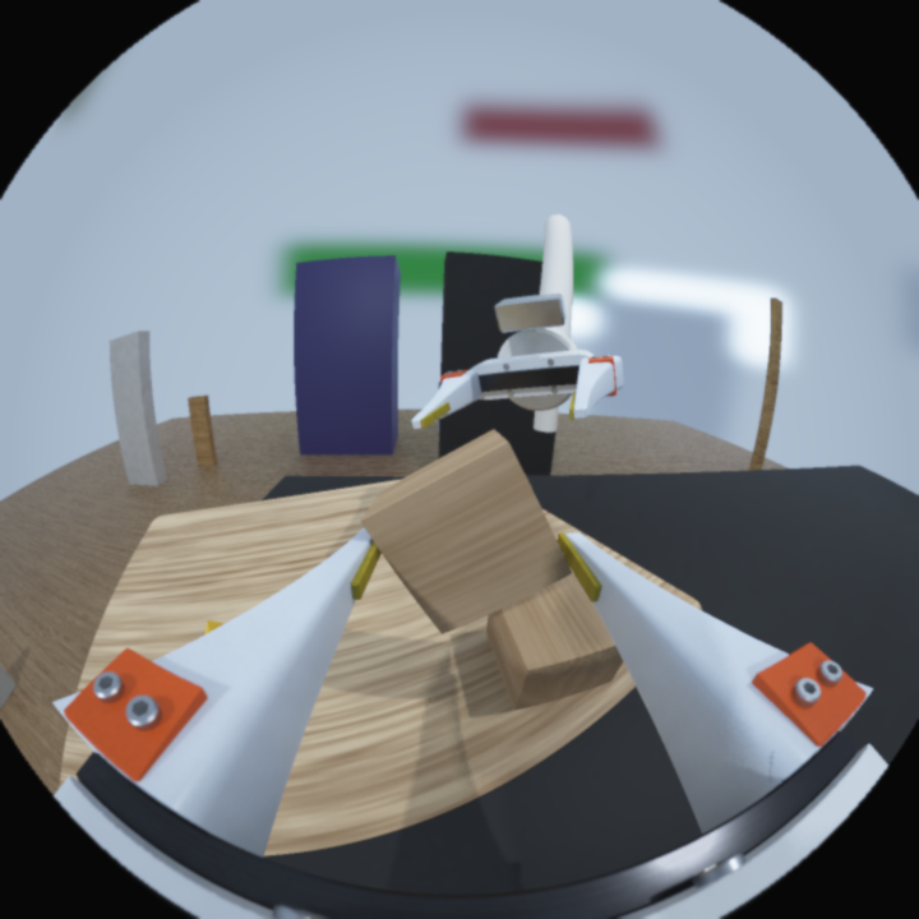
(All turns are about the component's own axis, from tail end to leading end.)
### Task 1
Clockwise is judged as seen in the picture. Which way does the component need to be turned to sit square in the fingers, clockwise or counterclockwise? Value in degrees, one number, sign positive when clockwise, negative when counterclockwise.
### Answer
+31
